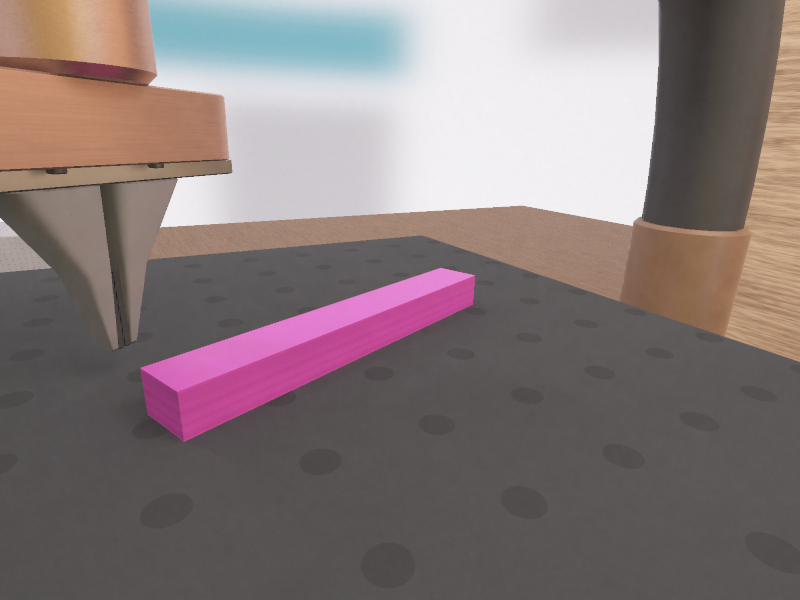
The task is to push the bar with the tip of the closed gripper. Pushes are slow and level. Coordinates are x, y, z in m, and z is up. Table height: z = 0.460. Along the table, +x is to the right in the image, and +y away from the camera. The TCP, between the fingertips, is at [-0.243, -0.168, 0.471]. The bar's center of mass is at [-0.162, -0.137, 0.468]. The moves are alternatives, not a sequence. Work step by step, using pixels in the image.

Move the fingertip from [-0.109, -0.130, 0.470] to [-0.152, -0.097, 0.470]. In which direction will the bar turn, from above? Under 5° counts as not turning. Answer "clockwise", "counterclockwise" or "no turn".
Center of mass: [353, 327]
Path: [477, 319] to [381, 293]
Looking along the push, its line passes 0.038 m right of the center of mass.
Pushing on the right turns it counterclockwise.
Answer: counterclockwise

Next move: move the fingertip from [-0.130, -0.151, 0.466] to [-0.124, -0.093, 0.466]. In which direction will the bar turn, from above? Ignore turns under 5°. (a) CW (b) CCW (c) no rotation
Center of mass: [353, 327]
Path: [432, 346] to [436, 300]
Looking along the push, its line passes 0.034 m right of the center of mass.
Pushing on the right turns it counterclockwise.
Answer: b

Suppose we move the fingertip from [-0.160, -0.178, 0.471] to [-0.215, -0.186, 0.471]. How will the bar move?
Center of mass: [353, 327]
Path: [347, 363] to [174, 370]
Looking along the push, its line passes 0.041 m left of the center of mass.
Pushing on the left turns it clockwise.
Answer: It slides, and turns clockwise by about 15° (seen from above).

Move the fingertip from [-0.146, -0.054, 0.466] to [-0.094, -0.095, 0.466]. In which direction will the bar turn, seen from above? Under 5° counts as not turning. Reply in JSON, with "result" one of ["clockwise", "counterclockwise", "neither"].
Center of mass: [353, 327]
Path: [393, 278] to [495, 303]
Looking along the push, its line passes 0.075 m left of the center of mass.
Pushing on the left turns it clockwise.
Answer: {"result": "clockwise"}

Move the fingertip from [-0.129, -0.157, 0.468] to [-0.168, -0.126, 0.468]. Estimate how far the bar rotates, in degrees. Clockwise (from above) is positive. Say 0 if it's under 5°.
Center of mass: [353, 327]
Path: [435, 349] to [343, 318]
Looking along the push, its line passes 0.006 m right of the center of mass.
Pushing on the right turns it counterclockwise.
Answer: -18
